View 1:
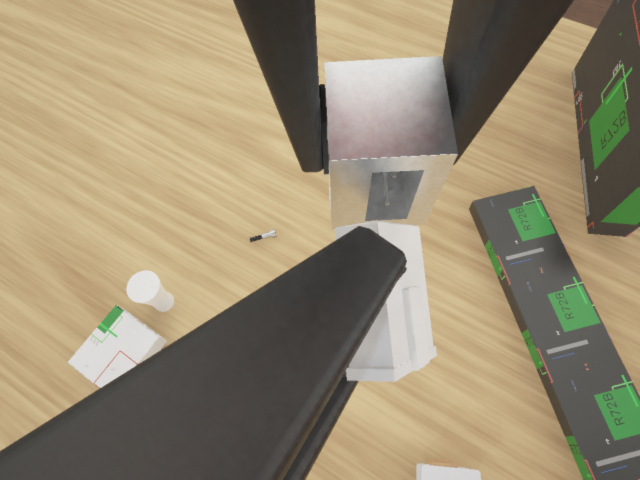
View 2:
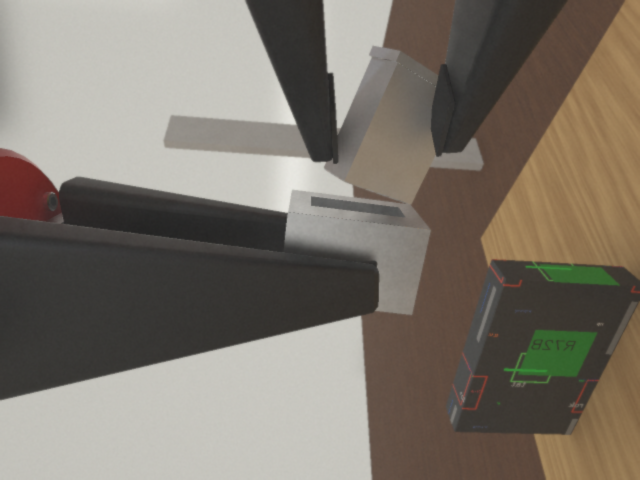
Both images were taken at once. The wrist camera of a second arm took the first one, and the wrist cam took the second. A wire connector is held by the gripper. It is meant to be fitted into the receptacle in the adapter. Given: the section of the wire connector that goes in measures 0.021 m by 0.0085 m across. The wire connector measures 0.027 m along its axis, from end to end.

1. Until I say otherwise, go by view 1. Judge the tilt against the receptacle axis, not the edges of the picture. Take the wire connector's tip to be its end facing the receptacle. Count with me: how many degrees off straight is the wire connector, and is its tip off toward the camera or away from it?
16 degrees, toward the camera.
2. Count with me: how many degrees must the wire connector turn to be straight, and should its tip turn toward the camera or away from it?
16 degrees, away from the camera.
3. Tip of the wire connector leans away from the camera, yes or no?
No
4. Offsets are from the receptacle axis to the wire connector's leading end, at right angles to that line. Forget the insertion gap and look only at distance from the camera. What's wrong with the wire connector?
Too far from the camera.
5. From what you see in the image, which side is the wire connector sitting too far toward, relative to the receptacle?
The left
